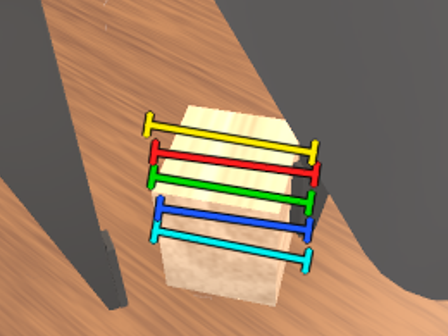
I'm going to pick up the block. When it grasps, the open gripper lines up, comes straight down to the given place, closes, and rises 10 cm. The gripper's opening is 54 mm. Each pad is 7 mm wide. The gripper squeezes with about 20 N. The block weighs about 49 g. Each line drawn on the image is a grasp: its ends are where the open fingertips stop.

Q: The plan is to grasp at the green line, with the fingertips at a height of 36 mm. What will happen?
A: It's held firmly, and lifts cleanly.
